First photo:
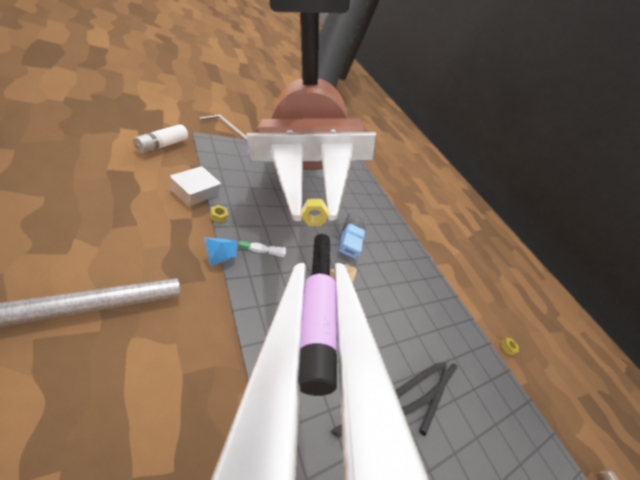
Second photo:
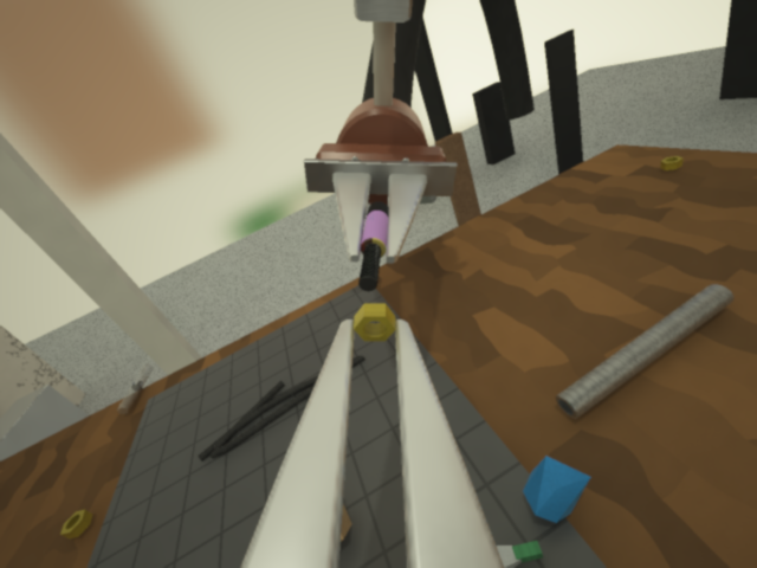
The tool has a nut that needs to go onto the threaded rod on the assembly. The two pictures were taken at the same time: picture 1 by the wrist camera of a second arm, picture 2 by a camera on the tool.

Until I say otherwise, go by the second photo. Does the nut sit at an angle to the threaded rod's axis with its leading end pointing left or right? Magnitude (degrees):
4.3° left

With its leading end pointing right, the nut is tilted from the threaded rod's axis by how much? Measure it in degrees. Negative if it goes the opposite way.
-4.3

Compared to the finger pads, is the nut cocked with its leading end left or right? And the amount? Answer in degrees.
0.0°

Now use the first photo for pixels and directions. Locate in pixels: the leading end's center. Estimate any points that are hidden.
x=315, y=216

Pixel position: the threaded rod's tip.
x=322, y=239

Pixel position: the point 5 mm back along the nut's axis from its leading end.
x=314, y=211

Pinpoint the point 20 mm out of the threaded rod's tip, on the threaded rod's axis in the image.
x=323, y=214

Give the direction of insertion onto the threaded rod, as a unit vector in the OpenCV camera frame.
[-0.03, 0.66, -0.75]

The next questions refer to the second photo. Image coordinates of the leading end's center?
x=374, y=315

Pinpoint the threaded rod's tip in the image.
x=367, y=284

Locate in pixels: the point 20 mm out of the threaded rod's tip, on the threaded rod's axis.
x=362, y=317

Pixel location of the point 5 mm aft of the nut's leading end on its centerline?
x=374, y=325

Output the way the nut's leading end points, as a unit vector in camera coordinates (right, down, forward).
[0.00, -0.65, 0.76]

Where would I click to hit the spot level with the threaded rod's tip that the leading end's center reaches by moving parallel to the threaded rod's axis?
x=378, y=285

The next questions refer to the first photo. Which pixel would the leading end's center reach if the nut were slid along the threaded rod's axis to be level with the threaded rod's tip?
x=313, y=239
